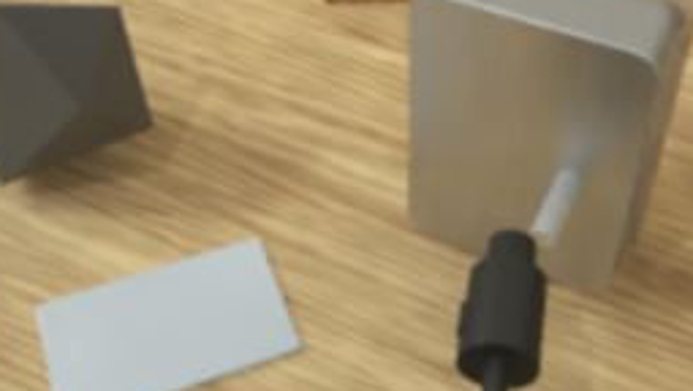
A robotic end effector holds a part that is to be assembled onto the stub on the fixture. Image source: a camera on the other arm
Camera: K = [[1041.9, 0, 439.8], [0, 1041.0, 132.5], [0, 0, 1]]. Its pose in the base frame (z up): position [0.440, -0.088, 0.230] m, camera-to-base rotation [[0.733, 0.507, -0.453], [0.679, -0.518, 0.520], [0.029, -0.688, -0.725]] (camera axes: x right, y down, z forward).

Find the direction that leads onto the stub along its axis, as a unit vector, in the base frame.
[-0.33, 0.94, 0.00]
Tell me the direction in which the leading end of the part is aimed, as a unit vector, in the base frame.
[-0.57, 0.82, 0.00]
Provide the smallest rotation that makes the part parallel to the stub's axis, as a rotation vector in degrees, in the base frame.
[0, 0, -15]
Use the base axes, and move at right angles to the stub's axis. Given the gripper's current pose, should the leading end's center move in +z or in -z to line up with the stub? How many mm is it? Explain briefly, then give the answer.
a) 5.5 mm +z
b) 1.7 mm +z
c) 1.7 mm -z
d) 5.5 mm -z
Move right ≈ 5.6 mm, along [0.93, 0.33, -0.18]
Move away from the camera ≈ 0.7 mm, along [-0.17, -0.06, -0.98]
z: 5.6 × -0.18 + 0.7 × -0.98 = -1.7 mm
=> c
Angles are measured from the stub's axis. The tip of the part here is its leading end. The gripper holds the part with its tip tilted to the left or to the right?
The tip is tilted to the left.
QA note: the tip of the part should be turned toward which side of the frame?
Right
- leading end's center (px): (512, 243)
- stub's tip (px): (542, 239)
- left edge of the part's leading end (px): (489, 237)
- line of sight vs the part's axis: 52 degrees
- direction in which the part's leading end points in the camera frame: [0.15, -0.71, 0.69]
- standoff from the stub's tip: 5.4 mm
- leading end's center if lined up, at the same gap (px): (534, 256)
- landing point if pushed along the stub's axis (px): (521, 226)
